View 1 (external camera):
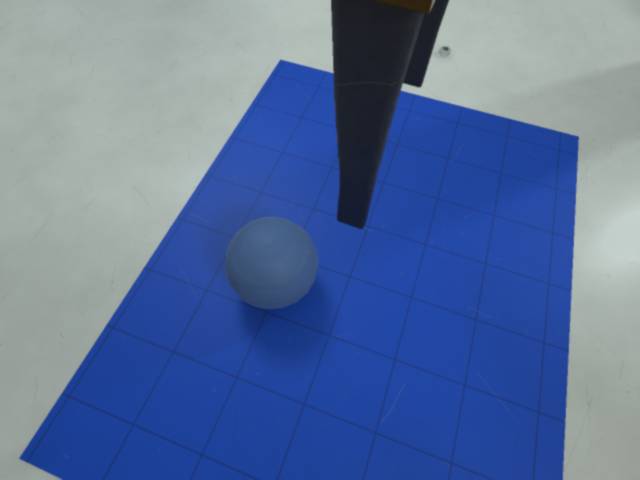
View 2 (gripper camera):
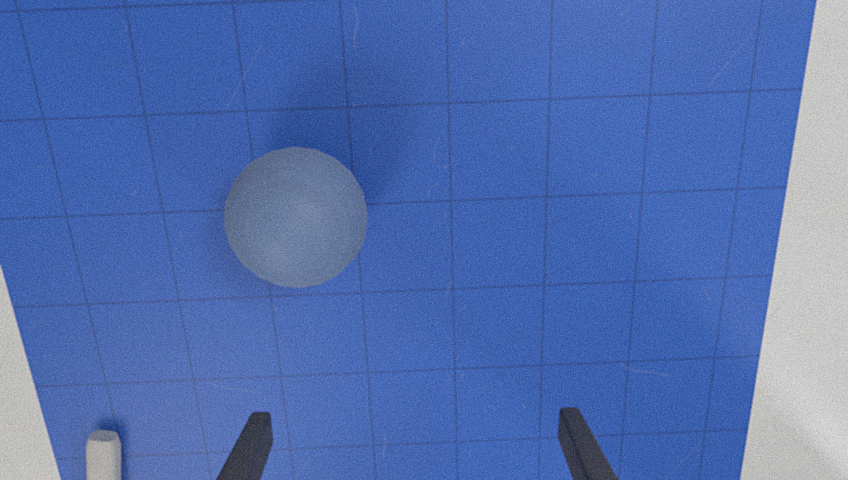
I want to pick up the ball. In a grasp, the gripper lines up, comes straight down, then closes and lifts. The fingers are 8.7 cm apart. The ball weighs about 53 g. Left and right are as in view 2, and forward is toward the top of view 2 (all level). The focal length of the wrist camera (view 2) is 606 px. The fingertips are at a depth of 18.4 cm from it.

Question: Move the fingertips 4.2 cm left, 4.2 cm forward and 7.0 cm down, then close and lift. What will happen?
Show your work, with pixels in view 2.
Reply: Open fingertips: (194, 227) and (418, 225)
Their height above the table: 3.4 cm
Way in: clear.
The fingers overlap it by 2.2 cm from their tips.
Width at the pads: 5.3 cm
Once gripped, the pads press on it about 10° from head-on.
Weight: about 53 g
Center of mass: (297, 217), 0.2 cm horizontally from the middle of where it's gripped
The pads can hold that.
Answer: It's held firmly, and lifts cleanly.
